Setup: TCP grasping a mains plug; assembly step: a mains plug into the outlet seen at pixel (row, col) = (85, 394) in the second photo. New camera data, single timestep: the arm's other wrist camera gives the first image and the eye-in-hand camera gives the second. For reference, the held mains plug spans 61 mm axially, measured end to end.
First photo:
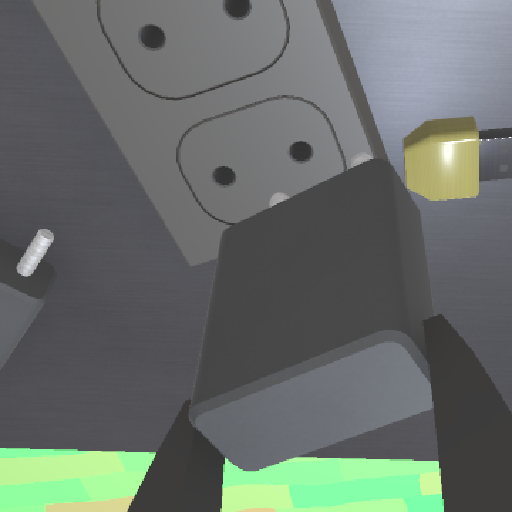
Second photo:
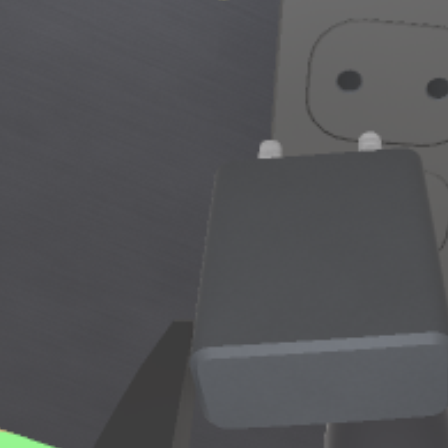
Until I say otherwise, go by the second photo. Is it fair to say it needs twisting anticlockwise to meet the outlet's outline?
No

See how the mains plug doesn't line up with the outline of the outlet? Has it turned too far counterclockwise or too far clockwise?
counterclockwise

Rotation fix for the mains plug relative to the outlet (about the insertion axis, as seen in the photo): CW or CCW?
CW

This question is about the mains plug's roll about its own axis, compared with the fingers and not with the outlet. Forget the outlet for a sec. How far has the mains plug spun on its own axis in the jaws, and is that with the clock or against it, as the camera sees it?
5 degrees against the clock

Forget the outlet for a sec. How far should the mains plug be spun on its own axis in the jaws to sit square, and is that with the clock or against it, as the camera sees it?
5 degrees with the clock

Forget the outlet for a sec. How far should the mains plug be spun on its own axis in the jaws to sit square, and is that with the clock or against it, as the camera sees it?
5 degrees with the clock

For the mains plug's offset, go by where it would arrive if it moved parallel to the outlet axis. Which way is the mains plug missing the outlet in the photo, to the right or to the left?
It's missing it to the left.

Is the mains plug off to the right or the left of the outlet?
It's off to the left.
